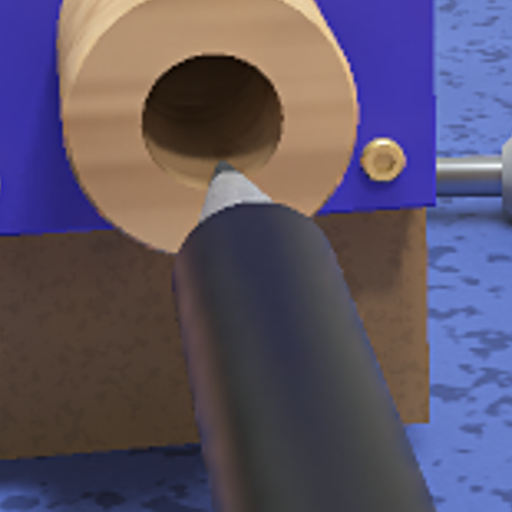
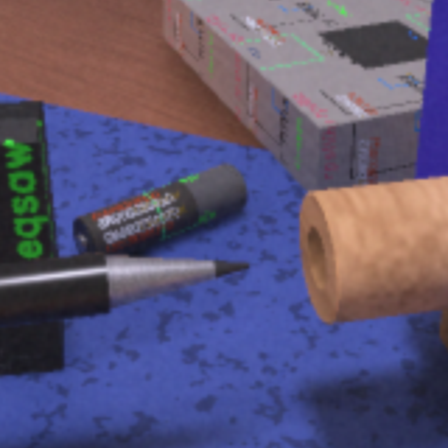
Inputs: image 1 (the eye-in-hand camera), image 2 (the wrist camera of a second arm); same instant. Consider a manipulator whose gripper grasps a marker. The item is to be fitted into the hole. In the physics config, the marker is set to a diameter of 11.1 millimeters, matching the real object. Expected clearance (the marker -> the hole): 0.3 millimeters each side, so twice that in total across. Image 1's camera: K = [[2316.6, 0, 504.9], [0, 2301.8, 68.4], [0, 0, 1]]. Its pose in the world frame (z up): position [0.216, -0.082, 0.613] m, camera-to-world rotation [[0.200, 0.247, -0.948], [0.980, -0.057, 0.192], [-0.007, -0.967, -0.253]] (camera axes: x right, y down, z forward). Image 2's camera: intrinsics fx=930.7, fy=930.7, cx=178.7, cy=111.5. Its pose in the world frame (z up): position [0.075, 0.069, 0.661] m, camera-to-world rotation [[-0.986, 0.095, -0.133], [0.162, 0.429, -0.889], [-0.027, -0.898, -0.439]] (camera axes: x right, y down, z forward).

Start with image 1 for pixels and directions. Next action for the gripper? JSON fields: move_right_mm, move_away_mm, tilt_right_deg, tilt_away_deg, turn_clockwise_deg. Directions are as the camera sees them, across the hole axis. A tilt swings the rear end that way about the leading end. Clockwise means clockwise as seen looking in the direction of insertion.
{"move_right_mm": 0.3, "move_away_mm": 0.0, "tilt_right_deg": 0, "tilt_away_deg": 0, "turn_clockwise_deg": 0}
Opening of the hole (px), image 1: (212, 121)
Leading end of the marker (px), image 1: (222, 167)
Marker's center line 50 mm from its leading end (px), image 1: (295, 418)
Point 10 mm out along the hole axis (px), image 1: (222, 155)
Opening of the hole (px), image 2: (316, 257)
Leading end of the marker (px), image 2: (248, 265)
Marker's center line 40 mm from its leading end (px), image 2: (29, 292)
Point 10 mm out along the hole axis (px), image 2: (264, 263)
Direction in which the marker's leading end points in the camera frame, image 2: [0.99, -0.10, 0.13]
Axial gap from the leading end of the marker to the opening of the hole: 12.9 mm
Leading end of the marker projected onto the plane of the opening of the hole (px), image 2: (316, 257)
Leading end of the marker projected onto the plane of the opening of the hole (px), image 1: (209, 123)

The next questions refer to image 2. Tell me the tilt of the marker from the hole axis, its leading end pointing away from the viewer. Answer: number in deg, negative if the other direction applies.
-0.1
